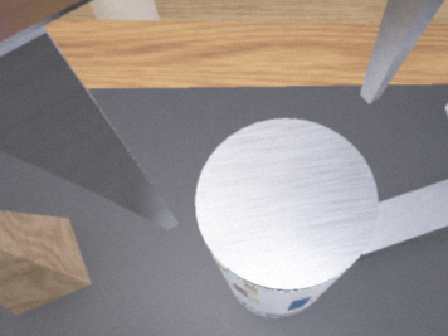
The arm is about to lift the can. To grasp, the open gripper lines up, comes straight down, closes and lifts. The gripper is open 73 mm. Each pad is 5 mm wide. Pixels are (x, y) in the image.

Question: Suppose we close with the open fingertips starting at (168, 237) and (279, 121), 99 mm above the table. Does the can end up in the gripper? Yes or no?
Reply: No
